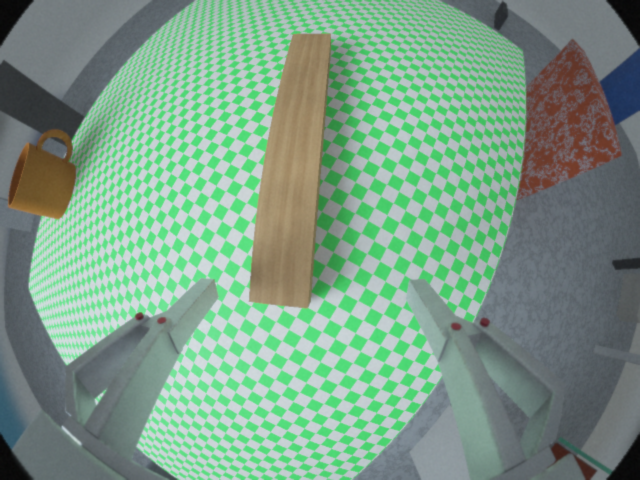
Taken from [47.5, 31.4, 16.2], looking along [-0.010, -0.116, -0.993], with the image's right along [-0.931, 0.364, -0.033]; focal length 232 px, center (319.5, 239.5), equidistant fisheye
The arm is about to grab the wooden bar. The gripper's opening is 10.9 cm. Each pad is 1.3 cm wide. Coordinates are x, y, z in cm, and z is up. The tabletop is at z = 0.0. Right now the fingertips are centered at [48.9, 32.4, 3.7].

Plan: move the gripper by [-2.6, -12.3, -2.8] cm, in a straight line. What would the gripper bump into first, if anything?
Nothing

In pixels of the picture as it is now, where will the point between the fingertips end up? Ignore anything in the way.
[287, 123]

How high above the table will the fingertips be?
0.9 cm
